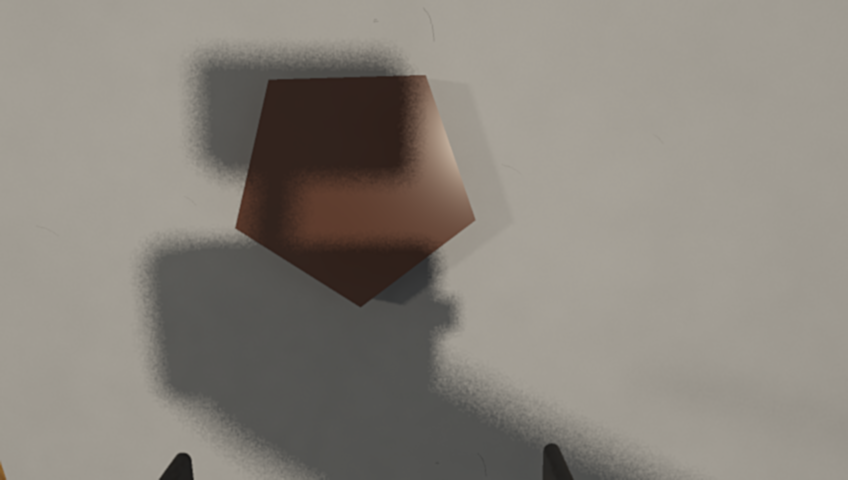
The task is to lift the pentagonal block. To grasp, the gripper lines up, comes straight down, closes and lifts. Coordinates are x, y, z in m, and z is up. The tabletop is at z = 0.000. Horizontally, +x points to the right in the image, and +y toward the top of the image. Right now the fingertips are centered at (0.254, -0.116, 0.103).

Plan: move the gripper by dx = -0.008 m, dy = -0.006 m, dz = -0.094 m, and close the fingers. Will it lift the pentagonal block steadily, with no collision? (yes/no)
no

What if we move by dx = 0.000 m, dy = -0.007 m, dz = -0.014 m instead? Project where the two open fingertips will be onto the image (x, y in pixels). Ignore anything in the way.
(222, 458) and (525, 451)
